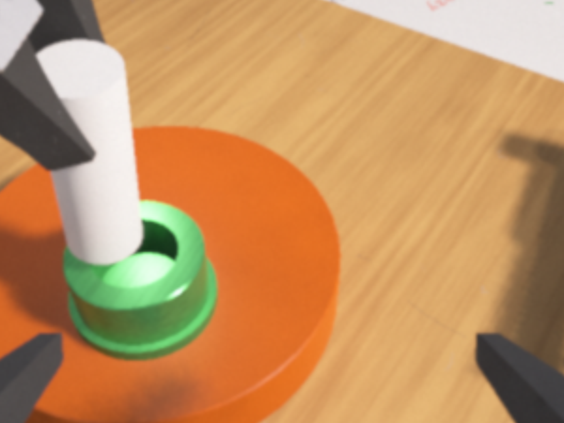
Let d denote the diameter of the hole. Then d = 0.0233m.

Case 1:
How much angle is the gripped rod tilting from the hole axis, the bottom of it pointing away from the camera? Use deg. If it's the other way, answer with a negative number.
2

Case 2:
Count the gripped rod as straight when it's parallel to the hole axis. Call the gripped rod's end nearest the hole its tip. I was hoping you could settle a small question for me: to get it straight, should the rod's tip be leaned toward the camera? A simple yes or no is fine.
Yes

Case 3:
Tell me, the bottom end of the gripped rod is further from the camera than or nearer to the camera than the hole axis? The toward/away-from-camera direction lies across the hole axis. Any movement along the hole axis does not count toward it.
further

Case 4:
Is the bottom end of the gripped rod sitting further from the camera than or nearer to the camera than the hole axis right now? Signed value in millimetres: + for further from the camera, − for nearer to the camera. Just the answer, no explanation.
2.6

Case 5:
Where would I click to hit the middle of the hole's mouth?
x=134, y=251

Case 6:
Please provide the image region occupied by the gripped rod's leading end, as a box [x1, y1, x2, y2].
[66, 207, 141, 264]

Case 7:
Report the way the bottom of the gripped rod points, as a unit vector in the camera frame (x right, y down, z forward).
[-0.06, 0.65, 0.75]

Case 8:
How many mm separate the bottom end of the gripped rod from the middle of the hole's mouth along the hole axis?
5.8 mm

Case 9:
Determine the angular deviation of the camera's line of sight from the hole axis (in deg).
41

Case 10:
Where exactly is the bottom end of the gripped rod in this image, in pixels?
x=104, y=235

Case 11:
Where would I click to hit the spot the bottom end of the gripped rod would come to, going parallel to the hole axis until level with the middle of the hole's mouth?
x=108, y=250

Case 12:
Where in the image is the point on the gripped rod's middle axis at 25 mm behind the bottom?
x=92, y=163
